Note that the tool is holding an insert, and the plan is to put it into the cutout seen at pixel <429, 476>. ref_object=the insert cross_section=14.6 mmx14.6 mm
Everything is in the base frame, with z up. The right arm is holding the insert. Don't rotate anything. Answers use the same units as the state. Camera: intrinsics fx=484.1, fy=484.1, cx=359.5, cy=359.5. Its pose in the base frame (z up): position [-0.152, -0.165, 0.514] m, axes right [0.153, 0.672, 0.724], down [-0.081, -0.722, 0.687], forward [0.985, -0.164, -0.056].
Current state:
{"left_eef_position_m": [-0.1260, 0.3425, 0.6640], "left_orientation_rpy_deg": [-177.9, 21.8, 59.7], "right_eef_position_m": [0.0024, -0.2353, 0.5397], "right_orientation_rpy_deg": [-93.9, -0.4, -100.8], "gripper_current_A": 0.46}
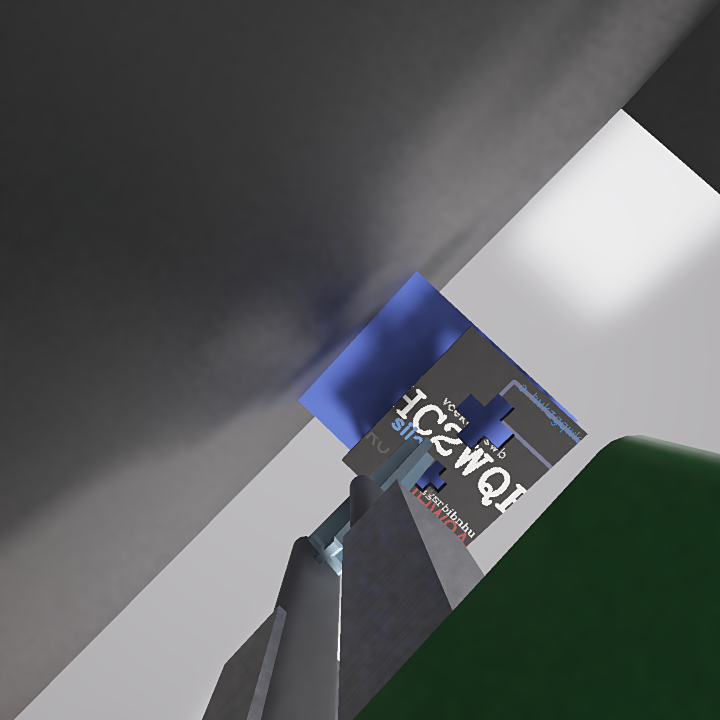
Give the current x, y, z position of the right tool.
[0.0024, -0.2353, 0.5397]

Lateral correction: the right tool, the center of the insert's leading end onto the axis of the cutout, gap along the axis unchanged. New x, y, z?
[0.0024, -0.2457, 0.5549]
